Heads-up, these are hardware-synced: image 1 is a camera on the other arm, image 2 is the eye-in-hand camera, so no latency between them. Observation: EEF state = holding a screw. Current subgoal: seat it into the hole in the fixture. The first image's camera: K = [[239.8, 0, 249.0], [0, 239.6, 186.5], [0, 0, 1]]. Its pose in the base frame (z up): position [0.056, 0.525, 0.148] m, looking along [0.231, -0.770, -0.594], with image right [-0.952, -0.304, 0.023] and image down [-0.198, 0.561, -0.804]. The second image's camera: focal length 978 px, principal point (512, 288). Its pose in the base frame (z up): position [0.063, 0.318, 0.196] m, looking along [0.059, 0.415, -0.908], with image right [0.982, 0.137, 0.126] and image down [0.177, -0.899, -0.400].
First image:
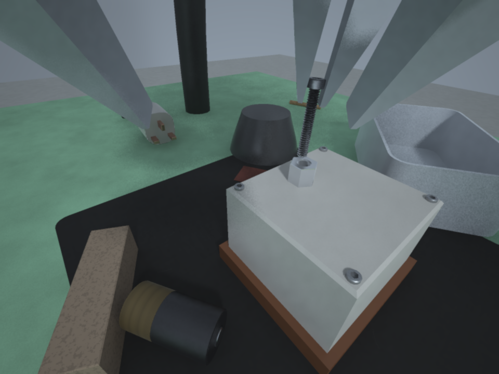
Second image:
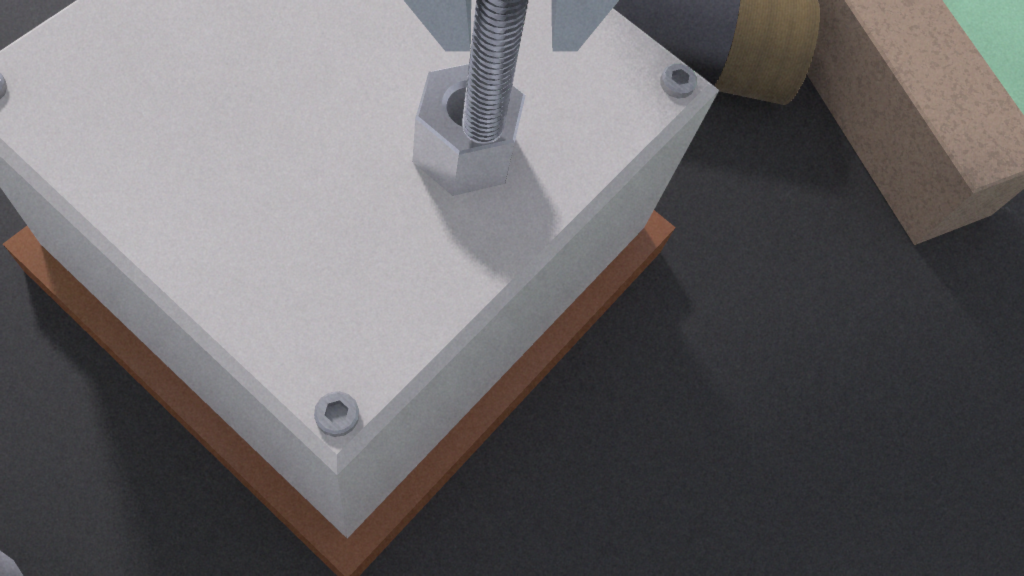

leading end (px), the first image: (301, 155)
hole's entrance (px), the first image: (304, 162)
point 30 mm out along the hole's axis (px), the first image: (313, 111)
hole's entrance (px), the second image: (471, 105)
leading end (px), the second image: (483, 126)
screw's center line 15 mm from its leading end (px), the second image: (491, 70)
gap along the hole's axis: 1.9 mm
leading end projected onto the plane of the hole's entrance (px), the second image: (481, 133)
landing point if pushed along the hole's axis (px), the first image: (301, 158)

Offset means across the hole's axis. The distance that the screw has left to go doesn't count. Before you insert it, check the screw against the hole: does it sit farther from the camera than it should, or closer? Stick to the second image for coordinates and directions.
Closer

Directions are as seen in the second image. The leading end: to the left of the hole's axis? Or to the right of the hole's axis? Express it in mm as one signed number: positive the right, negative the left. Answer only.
2.1

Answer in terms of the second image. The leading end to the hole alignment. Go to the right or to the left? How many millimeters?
2.1 mm left

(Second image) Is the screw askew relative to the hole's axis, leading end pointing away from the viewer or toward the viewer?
away

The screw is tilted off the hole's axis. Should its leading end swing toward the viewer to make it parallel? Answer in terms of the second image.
yes
